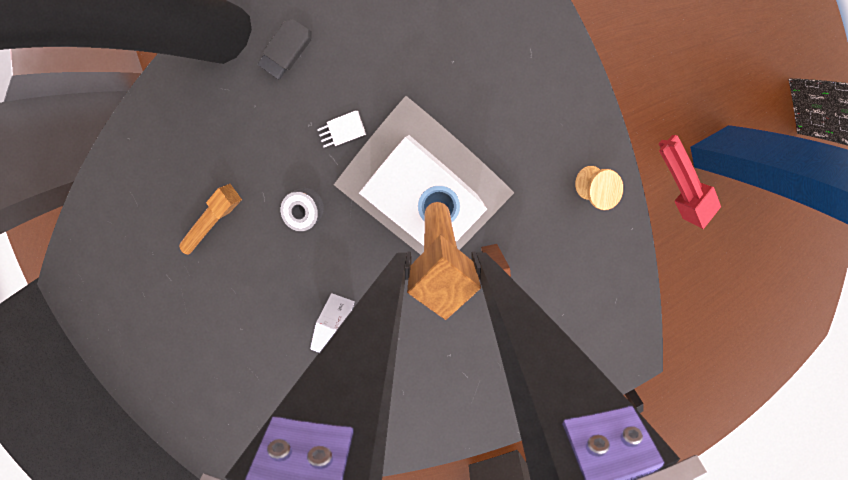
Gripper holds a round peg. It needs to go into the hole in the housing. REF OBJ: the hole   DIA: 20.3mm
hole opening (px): (439, 206)
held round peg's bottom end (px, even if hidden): (437, 213)
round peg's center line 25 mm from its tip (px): (438, 226)
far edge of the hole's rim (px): (440, 221)
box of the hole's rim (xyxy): [424, 192, 454, 221]
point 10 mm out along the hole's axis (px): (439, 210)
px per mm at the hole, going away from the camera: 1.4
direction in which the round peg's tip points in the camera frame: [0.01, -0.39, 0.92]
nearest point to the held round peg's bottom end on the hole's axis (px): (439, 207)
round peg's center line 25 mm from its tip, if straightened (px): (438, 224)
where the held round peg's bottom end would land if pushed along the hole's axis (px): (437, 212)
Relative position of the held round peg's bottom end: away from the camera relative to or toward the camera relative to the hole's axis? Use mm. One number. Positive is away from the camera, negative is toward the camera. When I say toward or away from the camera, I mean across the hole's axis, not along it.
4.0
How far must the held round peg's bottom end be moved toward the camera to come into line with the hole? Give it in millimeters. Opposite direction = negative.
4.0
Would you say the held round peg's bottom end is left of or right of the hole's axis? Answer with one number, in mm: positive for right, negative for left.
-1.8
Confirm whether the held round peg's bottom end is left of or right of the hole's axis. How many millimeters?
1.8 mm left
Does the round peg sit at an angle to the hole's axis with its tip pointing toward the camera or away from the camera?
toward
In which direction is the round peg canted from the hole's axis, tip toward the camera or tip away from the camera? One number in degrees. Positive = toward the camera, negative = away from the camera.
2
